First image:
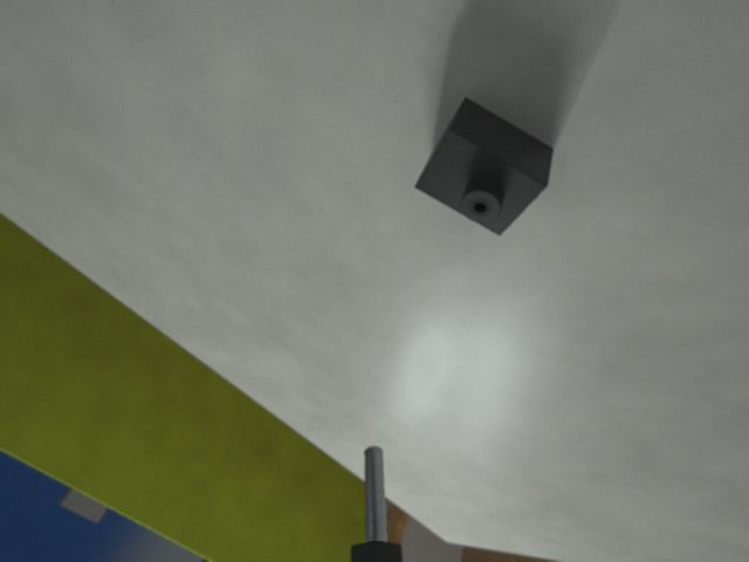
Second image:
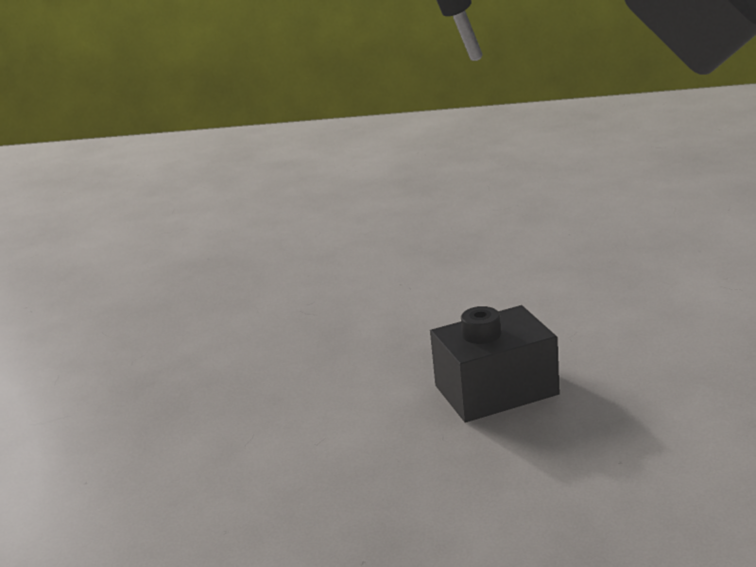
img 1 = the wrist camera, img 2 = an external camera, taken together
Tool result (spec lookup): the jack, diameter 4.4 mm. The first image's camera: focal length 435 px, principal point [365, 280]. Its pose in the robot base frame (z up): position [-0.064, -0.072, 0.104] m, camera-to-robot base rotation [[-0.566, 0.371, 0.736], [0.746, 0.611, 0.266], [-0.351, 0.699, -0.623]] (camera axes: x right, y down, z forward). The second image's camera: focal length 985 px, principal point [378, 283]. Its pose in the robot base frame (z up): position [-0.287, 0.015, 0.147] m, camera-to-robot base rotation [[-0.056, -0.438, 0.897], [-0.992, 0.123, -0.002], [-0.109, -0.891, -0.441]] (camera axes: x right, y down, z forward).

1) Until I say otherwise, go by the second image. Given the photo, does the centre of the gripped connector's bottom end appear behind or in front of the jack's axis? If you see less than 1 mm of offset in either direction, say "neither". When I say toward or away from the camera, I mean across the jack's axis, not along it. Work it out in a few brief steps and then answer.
The second image: leading end at [477, 58], jack at [480, 314]
The first image: leading end at [373, 447], jack at [480, 207]
Let g be the gap along the axis, d the offset away from the second image's camera, and s the offset to the right in the second image
s ≈ 4.7 mm
In the second image it looks 79.5 mm out along the axis: 0.88 g + 0.48 d = 79.5
In the first image it looks -6.2 mm across the axis (right is positive): -0.66 d - 0.75 s = -6.2
Solving: g = 88.1 mm, d = 4.1 mm
So: Behind
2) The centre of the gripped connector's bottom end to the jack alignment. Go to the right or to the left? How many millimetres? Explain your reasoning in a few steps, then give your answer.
Leading end at [477, 58], jack at [480, 314]
Gap along the axis ≈ 88.4 mm
Pushed straight in, it lands at [493, 308]
Its miss has a component of 13.7 px to the right
Scale that way ≈ 2.89 px/mm
Offset = 13.7 / 2.89 = 4.7 mm
So: 4.7 mm left
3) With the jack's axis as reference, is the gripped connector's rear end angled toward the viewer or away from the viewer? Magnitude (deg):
14 deg toward
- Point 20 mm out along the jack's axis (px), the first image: [467, 246]
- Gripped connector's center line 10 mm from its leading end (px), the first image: [374, 499]
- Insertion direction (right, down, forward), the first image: [0.35, -0.70, 0.62]
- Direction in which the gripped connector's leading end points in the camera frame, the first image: [-0.02, -0.77, 0.64]
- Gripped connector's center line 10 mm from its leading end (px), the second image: [466, 30]
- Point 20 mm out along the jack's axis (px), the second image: [476, 262]
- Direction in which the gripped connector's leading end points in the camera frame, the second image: [0.40, 0.71, 0.59]
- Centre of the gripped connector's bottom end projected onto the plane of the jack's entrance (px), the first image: [462, 202]
